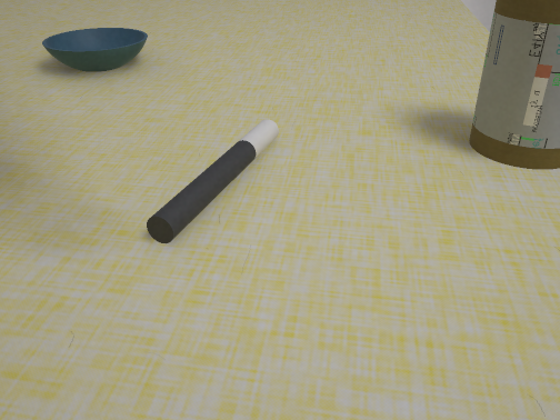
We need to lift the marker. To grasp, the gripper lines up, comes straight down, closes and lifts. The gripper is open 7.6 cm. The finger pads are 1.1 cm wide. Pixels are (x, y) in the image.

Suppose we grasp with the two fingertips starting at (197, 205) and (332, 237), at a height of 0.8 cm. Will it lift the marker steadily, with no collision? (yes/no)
no
